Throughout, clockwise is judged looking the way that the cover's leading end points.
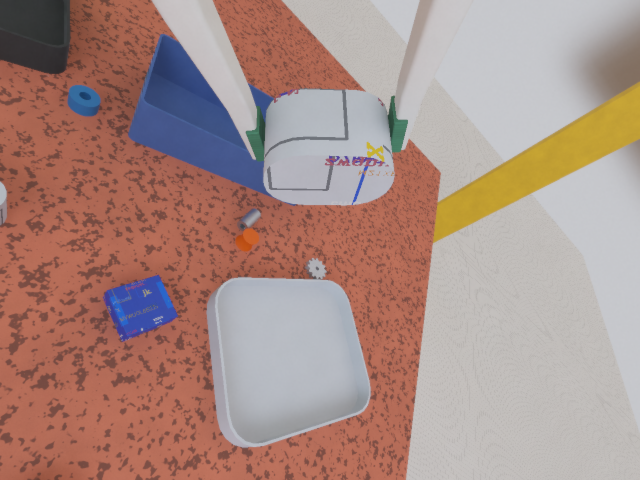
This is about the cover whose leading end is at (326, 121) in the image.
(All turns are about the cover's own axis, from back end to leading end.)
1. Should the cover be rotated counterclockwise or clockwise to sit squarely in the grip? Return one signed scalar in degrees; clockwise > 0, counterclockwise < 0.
-8.3

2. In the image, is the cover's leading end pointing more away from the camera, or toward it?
away
